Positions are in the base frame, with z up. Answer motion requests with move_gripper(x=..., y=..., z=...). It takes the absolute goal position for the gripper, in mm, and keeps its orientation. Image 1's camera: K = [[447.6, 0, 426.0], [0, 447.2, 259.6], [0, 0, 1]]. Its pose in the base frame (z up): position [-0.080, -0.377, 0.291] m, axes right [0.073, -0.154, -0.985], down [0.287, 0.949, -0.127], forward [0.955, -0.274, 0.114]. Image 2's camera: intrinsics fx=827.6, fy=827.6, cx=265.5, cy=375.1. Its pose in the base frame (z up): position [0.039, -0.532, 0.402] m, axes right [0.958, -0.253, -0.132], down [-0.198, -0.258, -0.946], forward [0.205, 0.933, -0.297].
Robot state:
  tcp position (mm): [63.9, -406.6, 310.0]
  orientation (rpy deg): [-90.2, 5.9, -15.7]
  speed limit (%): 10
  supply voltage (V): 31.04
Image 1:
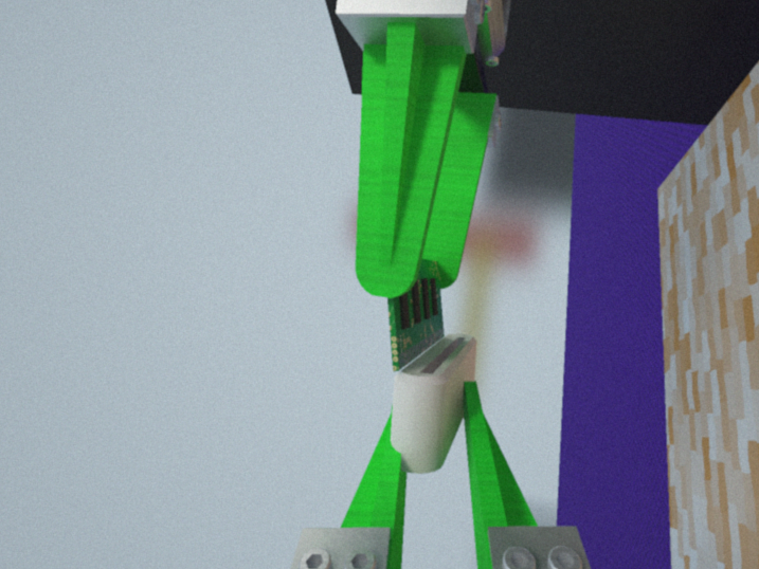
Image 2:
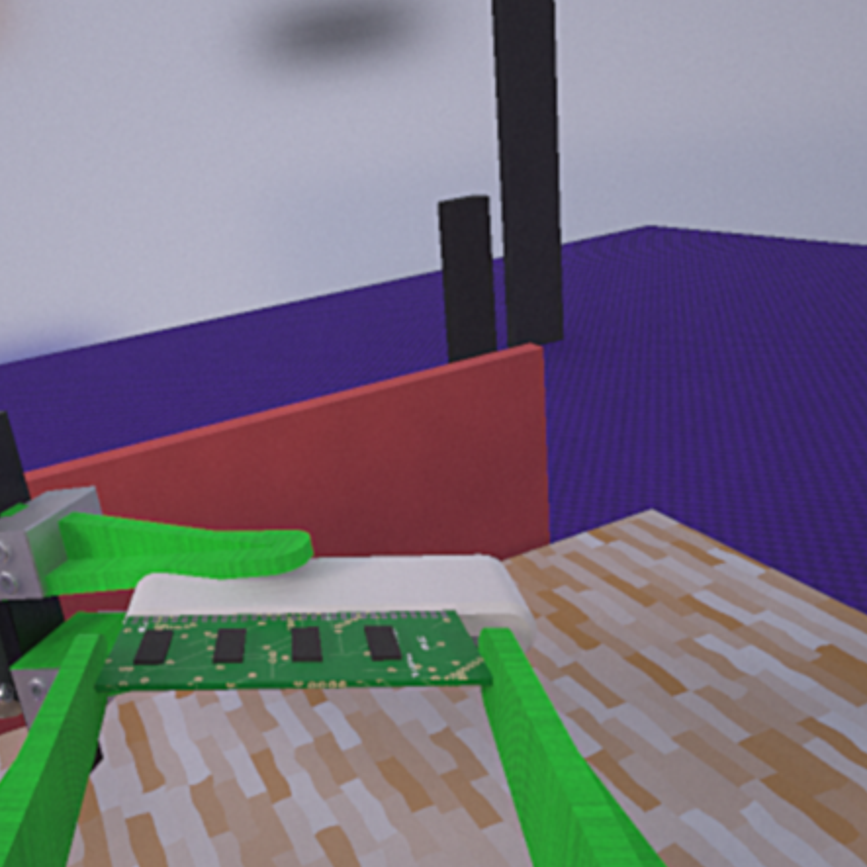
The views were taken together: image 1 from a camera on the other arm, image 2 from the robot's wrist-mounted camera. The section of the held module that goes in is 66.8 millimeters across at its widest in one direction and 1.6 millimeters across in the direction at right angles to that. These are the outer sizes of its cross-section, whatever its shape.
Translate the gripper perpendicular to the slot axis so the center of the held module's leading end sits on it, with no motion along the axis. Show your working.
Now at [63.9, -406.6, 310.0]
Move by [3.3, -1.5, -7.5]
x: 63.9 + 3.3 = 67.2
y: -406.6 - 1.5 = -408.1
z: 310.0 - 7.5 = 302.5
Answer: move_gripper(x=67.2, y=-408.1, z=302.5)
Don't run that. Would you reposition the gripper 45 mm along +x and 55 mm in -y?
move_gripper(x=108.9, y=-461.6, z=310.0)
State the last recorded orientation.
[-90.2, 5.9, -15.7]
